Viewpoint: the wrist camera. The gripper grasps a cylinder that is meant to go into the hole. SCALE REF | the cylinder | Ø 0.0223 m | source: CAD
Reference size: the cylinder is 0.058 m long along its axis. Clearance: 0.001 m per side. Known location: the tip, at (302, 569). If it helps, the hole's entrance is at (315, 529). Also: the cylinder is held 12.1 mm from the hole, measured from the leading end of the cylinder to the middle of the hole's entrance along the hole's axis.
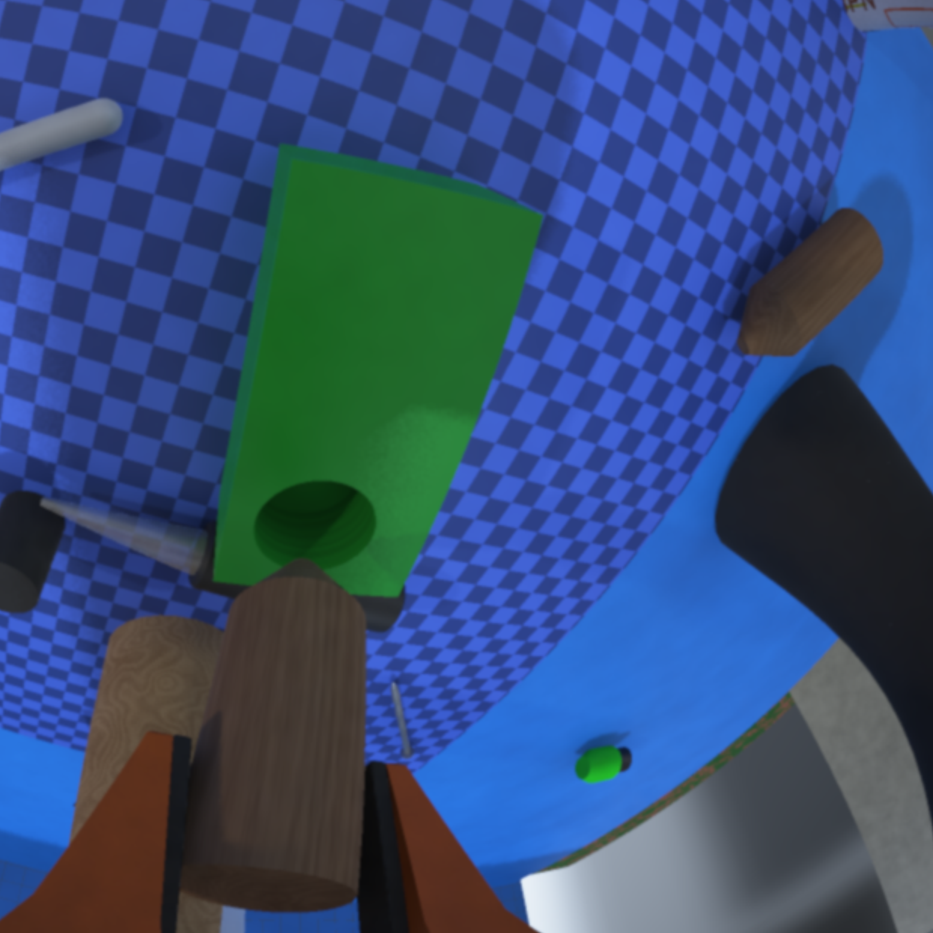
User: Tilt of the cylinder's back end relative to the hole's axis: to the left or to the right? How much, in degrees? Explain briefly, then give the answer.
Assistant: Tip at (302, 569)
50 mm back along its center line: (267, 835)
If it were straight, that would be at (321, 842)
The difference has a component of 51.5 px to the left
At about 8.25 px/mm, that's 51.5 / 8.25 = 6.2 mm
Its back end leans asin(6.2 / 50) = 7° that way, so its tip points to the right
=> left, 7°

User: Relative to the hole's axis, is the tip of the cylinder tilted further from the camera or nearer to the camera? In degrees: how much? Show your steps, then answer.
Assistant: If it were straight, the cylinder would be seen about 47° from end-on
It's seen about 44° from end-on
Its back end leans 47 - 44 = 3° nearer to the camera, so its tip points further from the camera
=> further, 3°

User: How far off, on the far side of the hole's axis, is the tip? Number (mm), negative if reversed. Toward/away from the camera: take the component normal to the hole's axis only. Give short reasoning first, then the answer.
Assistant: Tip at (302, 569), hole at (315, 529)
Gap along the axis ≈ 12.1 mm
Pushed straight in, it lands at (298, 524)
Its miss has a component of 6.7 px nearer to the camera
Scale that way ≈ 3.71 px/mm
Offset = 6.7 / 3.71 = 1.8 mm
=> -1.8
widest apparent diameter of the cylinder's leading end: 30 px
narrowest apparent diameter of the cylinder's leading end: 21 px
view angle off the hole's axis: 43°
